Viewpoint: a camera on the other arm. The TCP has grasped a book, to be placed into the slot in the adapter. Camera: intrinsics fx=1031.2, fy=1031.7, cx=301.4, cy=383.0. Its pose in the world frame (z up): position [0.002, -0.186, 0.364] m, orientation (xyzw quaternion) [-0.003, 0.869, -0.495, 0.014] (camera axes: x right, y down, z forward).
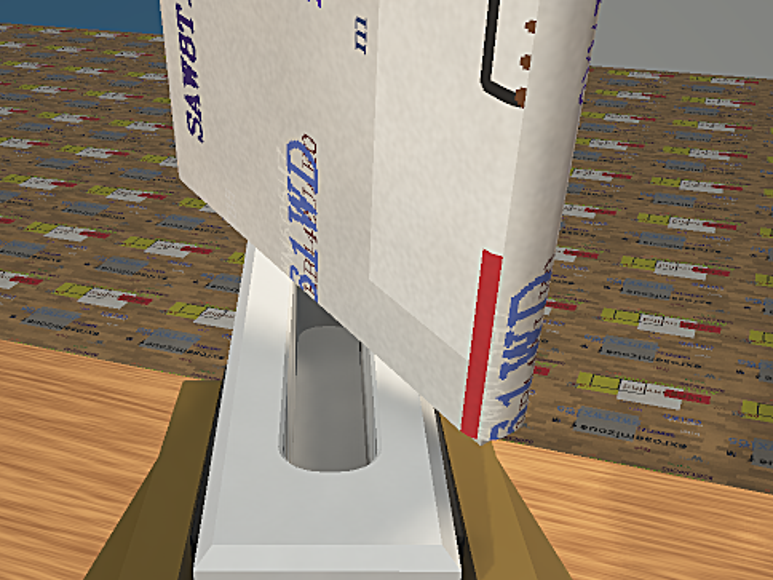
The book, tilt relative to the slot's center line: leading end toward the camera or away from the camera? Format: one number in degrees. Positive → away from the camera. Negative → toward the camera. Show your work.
If it were straight, the book would be seen about 65° from end-on
It's seen about 53° from end-on
Its back end leans 65 - 53 = 12° toward the camera, so its leading end points away from the camera
Answer: 12
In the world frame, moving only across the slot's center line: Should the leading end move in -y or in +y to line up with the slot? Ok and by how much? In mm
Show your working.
Move right ≈ 0.2 mm, along [-1.00, 0.00, -0.01]
Move away from the camera ≈ 3.4 mm, along [0.00, -1.00, 0.00]
y: 0.2 × 0.0 + 3.4 × -1.0 = -3.4 mm
Answer: -y, 3.4 mm
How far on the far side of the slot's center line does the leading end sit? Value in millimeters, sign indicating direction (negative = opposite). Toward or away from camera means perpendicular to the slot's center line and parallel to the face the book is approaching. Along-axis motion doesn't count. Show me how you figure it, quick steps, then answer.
Leading end at [327, 284], slot at [329, 316]
Gap along the axis ≈ 5.8 mm
Pushed straight in, it lands at [327, 330]
Its miss has a component of 13.7 px toward the camera
Scale that way ≈ 3.98 px/mm
Offset = 13.7 / 3.98 = 3.4 mm
Answer: -3.4
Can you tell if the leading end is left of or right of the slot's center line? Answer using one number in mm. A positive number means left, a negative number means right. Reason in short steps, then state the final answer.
Leading end at [327, 284], slot at [329, 316]
Gap along the axis ≈ 5.8 mm
Pushed straight in, it lands at [327, 330]
Its miss has a component of 2.0 px left
Scale that way ≈ 8.65 px/mm
Offset = 2.0 / 8.65 = 0.2 mm
Answer: 0.2
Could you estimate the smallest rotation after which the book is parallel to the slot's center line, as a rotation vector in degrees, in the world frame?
[12, 0, 0]
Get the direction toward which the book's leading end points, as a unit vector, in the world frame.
[0.01, -0.20, -0.98]
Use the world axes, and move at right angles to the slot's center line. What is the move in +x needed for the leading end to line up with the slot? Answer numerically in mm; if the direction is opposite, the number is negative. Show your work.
Move right ≈ 0.2 mm, along [-1.00, 0.00, -0.01]
Move away from the camera ≈ 3.4 mm, along [0.00, -1.00, 0.00]
x: 0.2 × -1.0 + 3.4 × 0.0 = -0.2 mm
Answer: -0.2
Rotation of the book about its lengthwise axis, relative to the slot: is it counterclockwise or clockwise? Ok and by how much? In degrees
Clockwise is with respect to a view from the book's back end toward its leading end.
Counterclockwise, 35 deg
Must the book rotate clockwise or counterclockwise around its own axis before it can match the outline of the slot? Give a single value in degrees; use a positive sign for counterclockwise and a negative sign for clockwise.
-35
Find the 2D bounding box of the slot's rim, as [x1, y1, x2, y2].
[283, 219, 376, 467]
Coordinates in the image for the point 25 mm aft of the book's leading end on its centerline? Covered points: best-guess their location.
[327, 72]
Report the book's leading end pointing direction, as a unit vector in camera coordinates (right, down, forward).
[0.01, 0.74, 0.67]
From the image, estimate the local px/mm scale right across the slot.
8.5
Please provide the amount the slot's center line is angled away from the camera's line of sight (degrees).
63 deg
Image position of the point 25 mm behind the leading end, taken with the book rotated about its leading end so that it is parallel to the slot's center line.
[326, 54]
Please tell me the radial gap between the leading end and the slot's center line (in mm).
3.5 mm
